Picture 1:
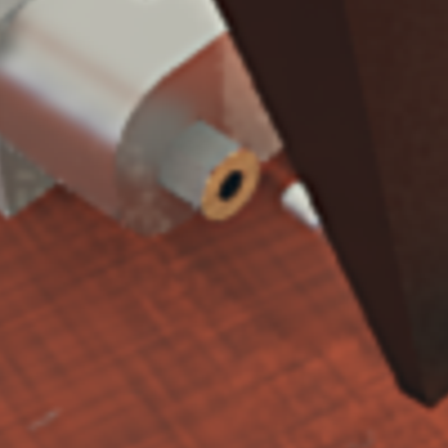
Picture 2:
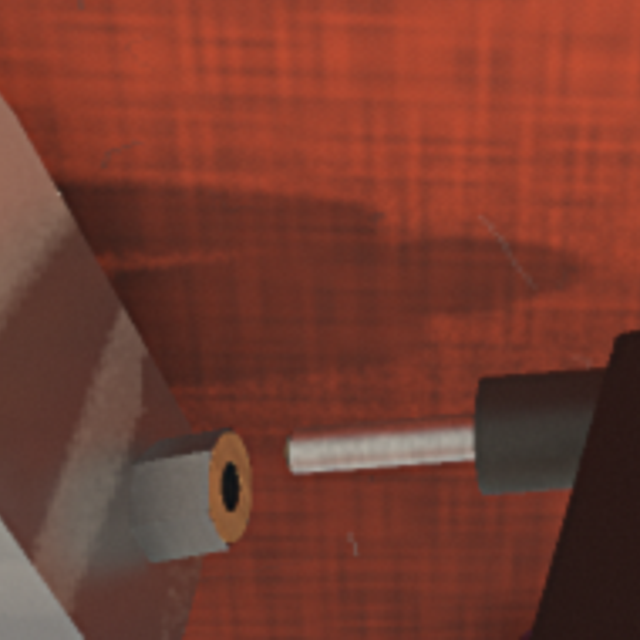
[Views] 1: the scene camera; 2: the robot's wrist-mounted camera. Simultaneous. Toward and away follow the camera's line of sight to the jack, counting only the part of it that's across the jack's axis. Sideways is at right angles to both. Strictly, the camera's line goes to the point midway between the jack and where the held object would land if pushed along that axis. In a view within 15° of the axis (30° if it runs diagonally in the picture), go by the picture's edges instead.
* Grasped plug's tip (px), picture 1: (292, 194)
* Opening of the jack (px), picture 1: (230, 185)
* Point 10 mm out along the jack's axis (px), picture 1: (288, 222)
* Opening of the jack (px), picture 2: (230, 486)
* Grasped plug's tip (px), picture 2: (289, 450)
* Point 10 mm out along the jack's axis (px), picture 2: (333, 468)
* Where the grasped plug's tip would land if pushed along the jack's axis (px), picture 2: (216, 463)
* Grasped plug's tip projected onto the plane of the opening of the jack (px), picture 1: (251, 168)
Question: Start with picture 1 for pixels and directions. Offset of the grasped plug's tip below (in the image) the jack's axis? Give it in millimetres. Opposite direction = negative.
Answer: -3.1
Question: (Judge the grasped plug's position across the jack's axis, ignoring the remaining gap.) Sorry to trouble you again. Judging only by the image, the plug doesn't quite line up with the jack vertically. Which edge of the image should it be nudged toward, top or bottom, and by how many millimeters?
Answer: Bottom, 3.1 mm
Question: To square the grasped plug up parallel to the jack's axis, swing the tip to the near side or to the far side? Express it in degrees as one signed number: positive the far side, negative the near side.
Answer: -5
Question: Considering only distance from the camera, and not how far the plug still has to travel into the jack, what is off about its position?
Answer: It is too far from the camera
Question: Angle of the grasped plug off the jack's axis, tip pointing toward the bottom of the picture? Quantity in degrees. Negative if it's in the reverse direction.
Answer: -5
